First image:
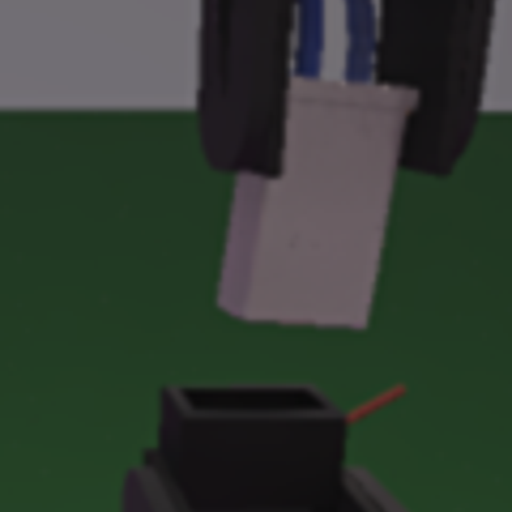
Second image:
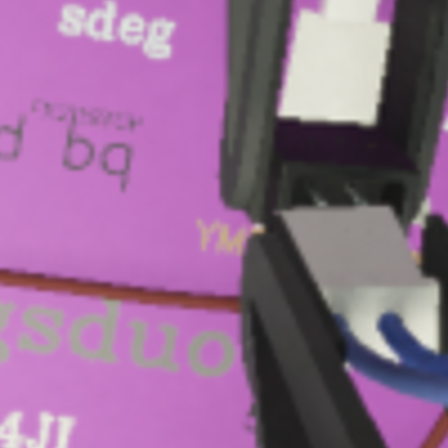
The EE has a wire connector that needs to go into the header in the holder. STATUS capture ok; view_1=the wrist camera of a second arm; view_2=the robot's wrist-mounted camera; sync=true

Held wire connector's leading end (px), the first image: (290, 317)
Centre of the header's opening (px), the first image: (251, 398)
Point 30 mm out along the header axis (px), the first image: (272, 134)
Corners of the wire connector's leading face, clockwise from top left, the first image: (214, 305), (333, 312), (368, 328), (244, 321)
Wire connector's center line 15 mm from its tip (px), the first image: (313, 185)
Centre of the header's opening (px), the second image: (346, 209)
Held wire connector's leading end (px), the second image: (332, 237)
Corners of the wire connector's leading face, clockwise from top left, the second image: (273, 209), (392, 205), (390, 266), (273, 270)
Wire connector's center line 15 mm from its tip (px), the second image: (348, 284)
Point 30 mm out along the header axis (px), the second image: (407, 296)
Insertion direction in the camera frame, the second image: [-0.01, -0.34, 0.94]
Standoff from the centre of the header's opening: 9.4 mm
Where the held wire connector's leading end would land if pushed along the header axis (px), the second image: (316, 213)
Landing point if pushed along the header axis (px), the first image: (283, 396)
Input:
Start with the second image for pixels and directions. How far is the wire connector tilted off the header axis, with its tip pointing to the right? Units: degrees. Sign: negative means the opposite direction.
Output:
6
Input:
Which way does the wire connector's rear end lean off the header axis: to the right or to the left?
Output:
Left
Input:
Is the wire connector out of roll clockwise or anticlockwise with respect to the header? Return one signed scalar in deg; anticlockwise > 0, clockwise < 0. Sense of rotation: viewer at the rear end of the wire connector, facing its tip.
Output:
9
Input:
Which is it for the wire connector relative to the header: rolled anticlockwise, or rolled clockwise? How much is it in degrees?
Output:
9° anticlockwise
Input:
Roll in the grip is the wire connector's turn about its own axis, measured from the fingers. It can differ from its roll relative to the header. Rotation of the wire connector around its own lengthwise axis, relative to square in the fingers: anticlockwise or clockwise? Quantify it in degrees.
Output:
4° anticlockwise
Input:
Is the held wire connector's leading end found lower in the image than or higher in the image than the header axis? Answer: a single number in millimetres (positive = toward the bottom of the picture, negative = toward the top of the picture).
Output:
0.5
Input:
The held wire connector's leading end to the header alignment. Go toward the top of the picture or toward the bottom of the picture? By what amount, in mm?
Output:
0.5 mm up
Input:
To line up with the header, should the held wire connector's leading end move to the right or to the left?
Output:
Right
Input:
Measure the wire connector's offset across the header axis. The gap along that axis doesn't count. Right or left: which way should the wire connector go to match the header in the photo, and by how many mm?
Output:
Right, 4.0 mm
